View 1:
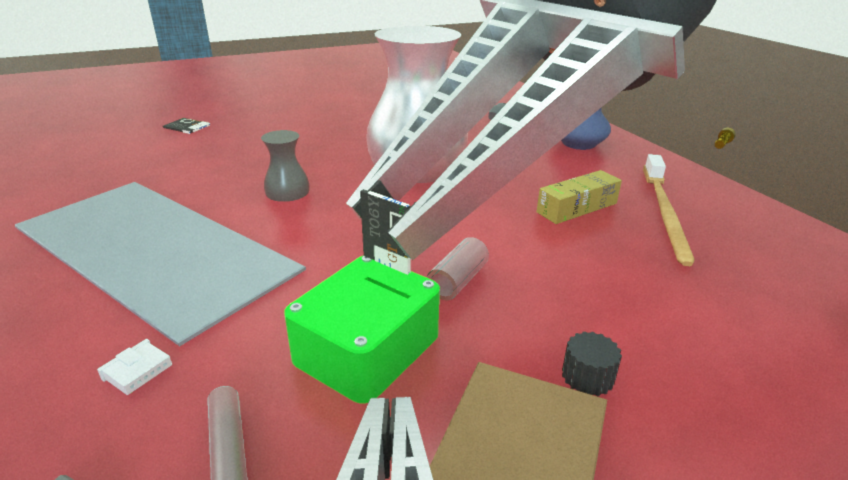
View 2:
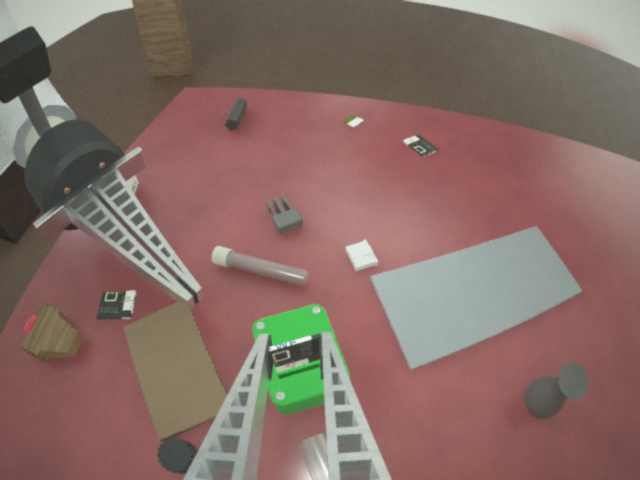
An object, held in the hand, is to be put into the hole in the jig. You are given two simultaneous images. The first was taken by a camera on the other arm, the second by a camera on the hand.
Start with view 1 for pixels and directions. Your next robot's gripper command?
It's lined up and straight, so slide it straight in.

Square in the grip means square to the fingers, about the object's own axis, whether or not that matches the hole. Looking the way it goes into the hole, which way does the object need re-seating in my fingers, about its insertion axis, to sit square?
Clockwise

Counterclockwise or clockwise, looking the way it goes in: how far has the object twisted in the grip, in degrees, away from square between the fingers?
counterclockwise, 16.0 degrees
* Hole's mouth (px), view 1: (387, 287)
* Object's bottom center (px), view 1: (386, 264)
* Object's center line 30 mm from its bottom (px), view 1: (384, 202)
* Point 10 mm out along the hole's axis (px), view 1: (386, 268)
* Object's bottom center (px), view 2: (298, 364)
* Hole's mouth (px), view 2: (299, 371)
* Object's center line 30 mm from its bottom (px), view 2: (294, 343)
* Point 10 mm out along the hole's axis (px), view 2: (298, 365)
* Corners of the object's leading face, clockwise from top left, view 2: (276, 368), (318, 356), (320, 359), (277, 372)
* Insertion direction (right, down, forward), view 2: [0.01, 0.64, 0.77]
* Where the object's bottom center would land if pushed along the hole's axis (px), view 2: (299, 371)
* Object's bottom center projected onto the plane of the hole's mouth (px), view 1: (387, 286)

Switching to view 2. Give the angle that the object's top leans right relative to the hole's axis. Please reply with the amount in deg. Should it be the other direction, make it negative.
0.0
